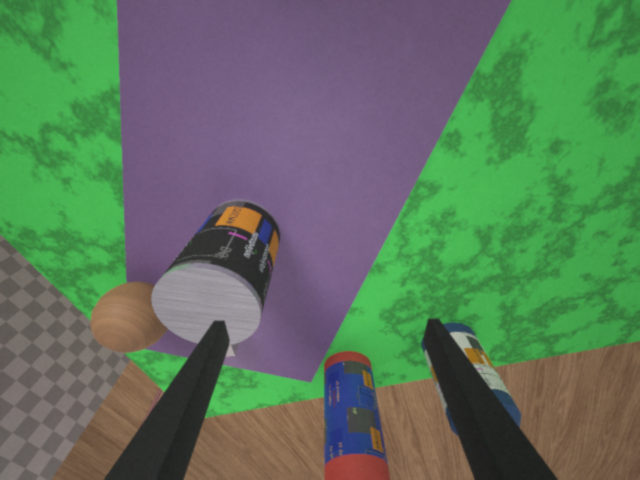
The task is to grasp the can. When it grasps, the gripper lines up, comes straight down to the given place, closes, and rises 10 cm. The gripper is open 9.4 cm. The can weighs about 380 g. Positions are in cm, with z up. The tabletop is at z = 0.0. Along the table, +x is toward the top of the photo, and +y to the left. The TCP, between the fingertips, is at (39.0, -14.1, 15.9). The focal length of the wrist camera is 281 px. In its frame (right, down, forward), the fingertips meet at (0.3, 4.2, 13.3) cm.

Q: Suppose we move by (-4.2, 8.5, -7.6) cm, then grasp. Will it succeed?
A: Yes

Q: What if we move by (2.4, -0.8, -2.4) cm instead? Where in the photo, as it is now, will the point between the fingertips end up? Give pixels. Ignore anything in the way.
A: (342, 259)

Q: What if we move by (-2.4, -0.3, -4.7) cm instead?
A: (328, 299)

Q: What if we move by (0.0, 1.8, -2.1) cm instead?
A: (292, 299)

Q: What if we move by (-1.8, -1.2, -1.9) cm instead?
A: (347, 325)

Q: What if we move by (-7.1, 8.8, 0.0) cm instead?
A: (179, 409)

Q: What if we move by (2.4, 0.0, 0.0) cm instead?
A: (326, 290)

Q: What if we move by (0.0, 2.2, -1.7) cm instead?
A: (284, 303)
